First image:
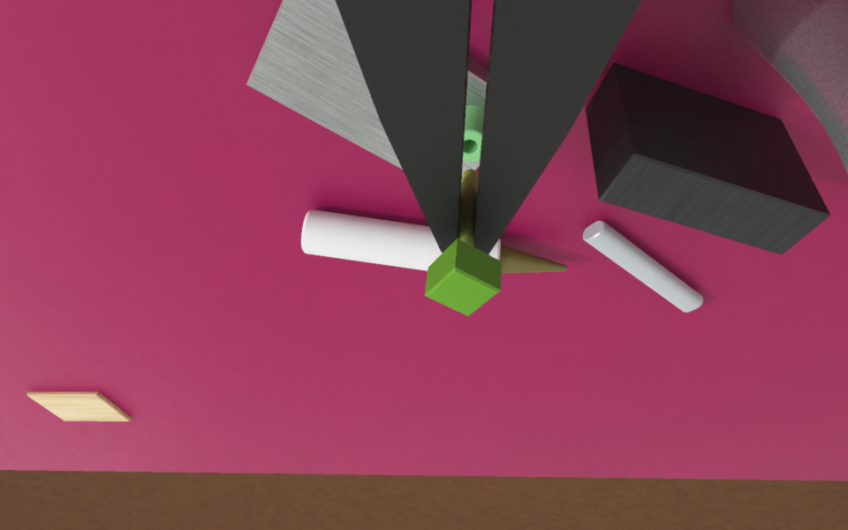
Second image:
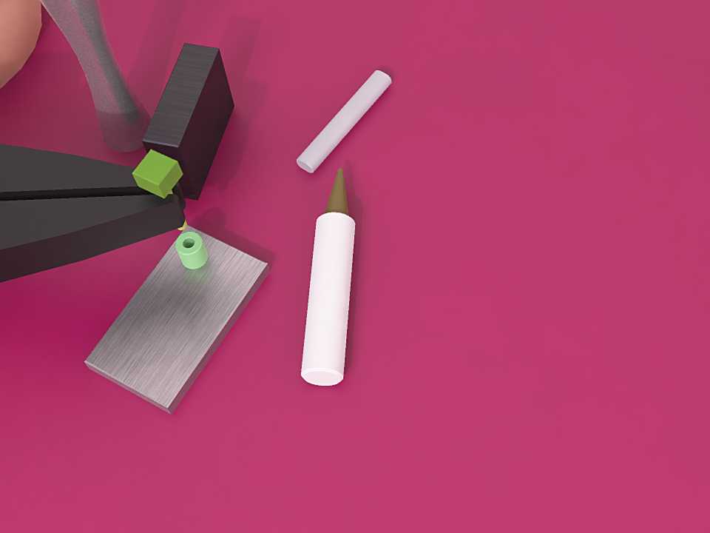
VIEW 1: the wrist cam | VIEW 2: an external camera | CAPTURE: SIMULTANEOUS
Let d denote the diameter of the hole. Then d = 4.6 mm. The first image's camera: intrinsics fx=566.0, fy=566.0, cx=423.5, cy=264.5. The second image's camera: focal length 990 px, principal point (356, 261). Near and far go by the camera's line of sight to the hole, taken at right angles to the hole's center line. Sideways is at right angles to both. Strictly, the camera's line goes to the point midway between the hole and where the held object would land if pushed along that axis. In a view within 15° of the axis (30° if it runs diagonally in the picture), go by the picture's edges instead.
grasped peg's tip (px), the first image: (470, 175)
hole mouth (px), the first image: (469, 147)
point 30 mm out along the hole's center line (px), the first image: (463, 225)
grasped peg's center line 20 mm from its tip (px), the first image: (466, 228)
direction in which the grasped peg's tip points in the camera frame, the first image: [0.10, -0.74, 0.67]
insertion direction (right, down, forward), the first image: [0.10, -0.76, 0.64]
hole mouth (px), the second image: (188, 242)
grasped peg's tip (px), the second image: (182, 225)
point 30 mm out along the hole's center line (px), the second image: (171, 201)
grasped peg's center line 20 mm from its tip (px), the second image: (168, 197)
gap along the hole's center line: 11.8 mm
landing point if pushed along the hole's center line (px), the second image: (188, 241)
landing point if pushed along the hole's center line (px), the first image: (472, 147)
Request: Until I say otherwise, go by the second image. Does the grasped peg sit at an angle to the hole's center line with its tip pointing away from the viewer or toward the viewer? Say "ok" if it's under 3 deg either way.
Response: ok
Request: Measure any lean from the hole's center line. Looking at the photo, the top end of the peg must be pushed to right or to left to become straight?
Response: right
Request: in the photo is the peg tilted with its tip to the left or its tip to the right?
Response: right
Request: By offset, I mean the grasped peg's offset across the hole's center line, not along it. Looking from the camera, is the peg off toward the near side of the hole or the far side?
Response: Far side
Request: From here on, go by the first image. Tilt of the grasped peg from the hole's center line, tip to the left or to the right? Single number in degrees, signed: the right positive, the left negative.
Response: 0
